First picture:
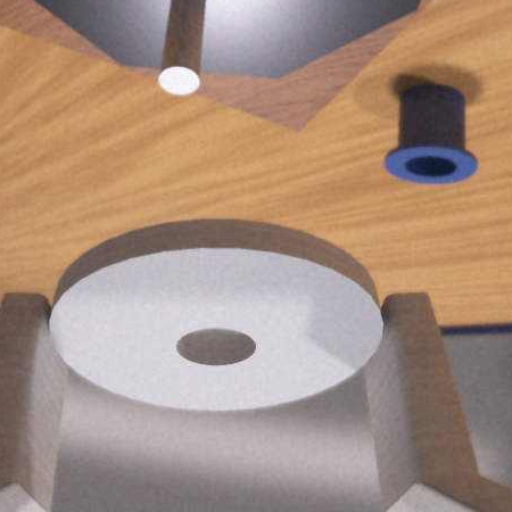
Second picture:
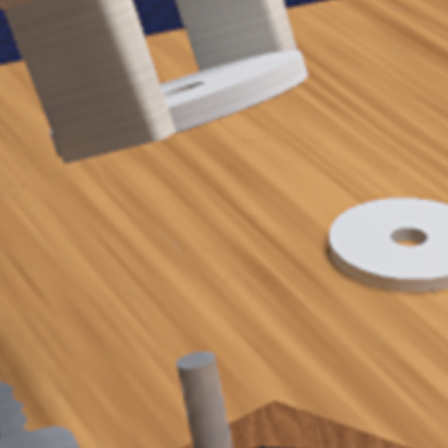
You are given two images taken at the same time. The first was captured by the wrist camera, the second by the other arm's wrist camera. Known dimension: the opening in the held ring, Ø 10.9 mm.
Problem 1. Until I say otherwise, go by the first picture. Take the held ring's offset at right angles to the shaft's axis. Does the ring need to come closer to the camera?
Yes.

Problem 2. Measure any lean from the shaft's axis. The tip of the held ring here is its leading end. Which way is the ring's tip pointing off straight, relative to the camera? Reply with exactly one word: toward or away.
away

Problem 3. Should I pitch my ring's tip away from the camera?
No.

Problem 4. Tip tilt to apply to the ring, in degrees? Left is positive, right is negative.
-2°

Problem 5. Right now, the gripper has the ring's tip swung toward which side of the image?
Left

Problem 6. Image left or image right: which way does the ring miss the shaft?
Image right

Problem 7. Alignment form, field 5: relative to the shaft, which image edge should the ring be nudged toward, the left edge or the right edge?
Left edge
